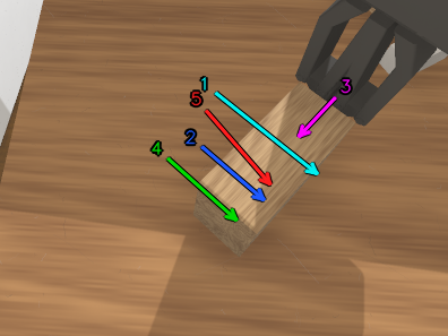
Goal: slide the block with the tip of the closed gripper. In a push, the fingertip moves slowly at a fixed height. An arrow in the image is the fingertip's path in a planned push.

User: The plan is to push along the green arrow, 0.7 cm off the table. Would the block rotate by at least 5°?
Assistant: Yes
